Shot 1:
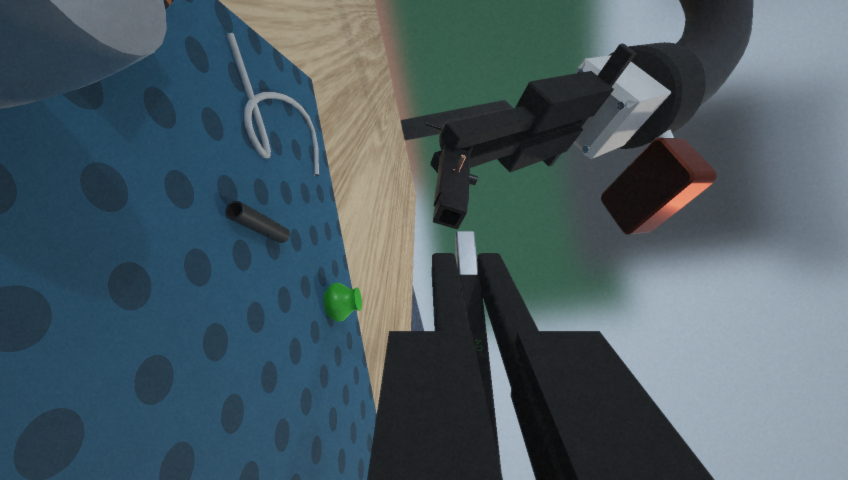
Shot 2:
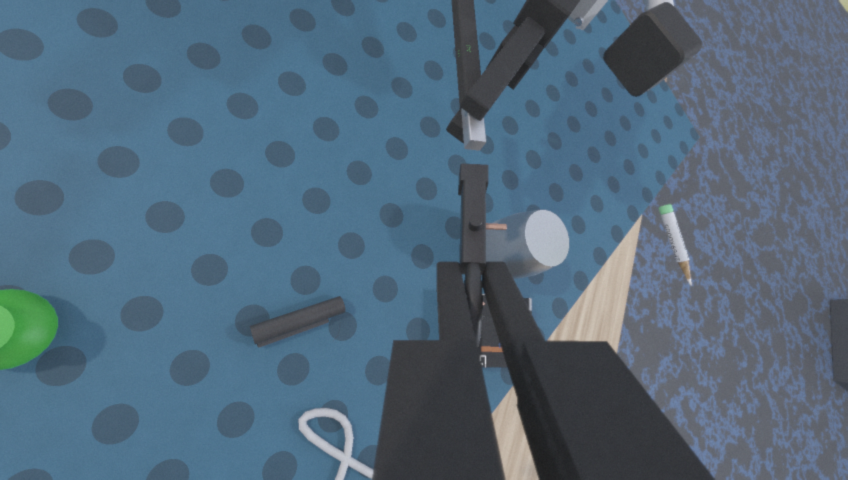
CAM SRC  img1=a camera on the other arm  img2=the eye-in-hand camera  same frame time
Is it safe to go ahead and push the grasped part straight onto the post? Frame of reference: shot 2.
Not yet. Tilt the grasped part's rear end 4° right and 9° farther from the camera, pivoting on its leading end. Twist it 16° clockwise, as seen from its rear end. Move the grasped part 0.17 cm right and 0.50 cm closer to the camera. Then guide it straight on.
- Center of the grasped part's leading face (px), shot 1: [449, 217]
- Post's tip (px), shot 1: [464, 236]
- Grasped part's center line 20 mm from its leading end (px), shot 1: [452, 185]
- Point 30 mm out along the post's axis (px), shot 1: [459, 179]
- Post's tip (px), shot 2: [475, 145]
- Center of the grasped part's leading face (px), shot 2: [473, 171]
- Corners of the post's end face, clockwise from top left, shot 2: [470, 139], [486, 141], [479, 150], [463, 148]
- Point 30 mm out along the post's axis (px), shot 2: [481, 215]
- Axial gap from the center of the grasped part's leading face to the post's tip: 0.90 cm
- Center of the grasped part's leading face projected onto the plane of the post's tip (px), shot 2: [471, 152]
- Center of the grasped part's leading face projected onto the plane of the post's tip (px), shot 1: [450, 236]
